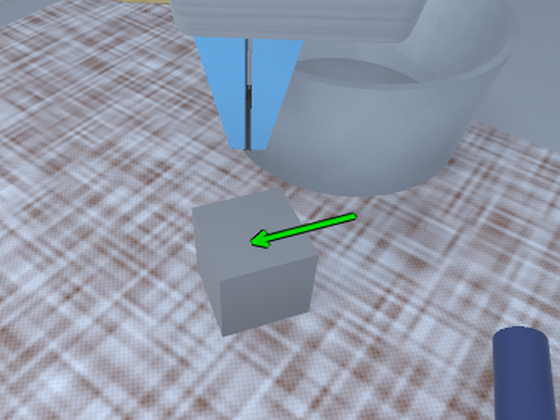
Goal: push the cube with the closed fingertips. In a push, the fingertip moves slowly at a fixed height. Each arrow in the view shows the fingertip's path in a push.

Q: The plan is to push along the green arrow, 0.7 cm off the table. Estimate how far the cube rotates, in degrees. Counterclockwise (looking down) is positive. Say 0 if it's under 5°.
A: 42
